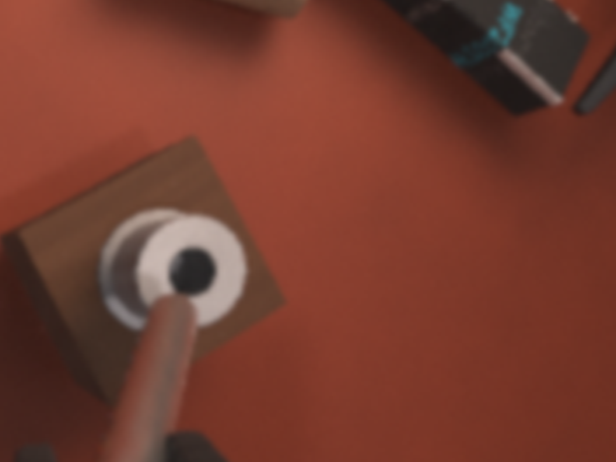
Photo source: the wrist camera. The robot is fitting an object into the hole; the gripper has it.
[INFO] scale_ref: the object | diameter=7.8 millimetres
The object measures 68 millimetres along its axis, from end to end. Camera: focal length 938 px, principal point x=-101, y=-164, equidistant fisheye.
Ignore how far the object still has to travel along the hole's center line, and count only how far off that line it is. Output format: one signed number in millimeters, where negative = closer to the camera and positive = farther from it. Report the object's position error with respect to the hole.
-6.9
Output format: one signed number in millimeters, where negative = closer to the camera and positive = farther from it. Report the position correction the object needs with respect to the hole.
6.9
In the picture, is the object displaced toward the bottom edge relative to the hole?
Yes
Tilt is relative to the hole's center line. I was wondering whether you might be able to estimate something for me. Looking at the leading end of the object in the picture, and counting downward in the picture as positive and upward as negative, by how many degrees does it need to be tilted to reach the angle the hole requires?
+23.5°
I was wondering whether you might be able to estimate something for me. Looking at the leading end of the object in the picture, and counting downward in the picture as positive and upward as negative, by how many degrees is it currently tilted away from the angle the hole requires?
-23.5°
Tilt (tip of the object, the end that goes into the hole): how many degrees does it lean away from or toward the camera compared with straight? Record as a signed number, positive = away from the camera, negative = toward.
19.0°
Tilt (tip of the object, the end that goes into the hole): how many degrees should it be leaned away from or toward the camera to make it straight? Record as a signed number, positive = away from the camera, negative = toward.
-19.0°
